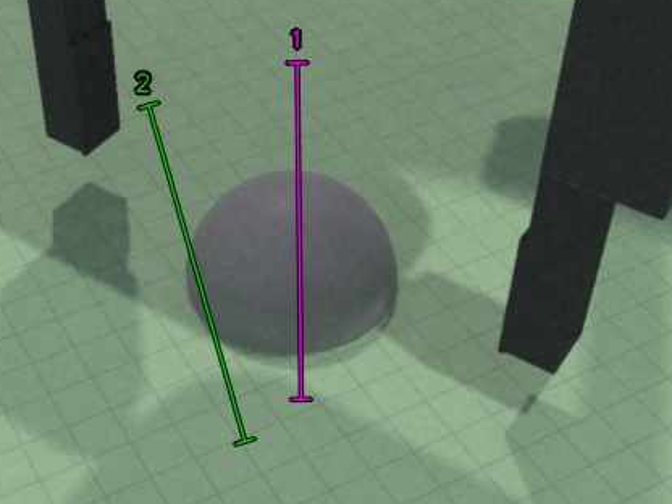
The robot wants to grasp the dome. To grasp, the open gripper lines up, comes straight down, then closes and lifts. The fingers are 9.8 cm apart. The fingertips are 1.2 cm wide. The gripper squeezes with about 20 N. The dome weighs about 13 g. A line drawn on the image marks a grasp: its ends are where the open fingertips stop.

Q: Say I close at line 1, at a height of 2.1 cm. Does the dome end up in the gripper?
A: No.
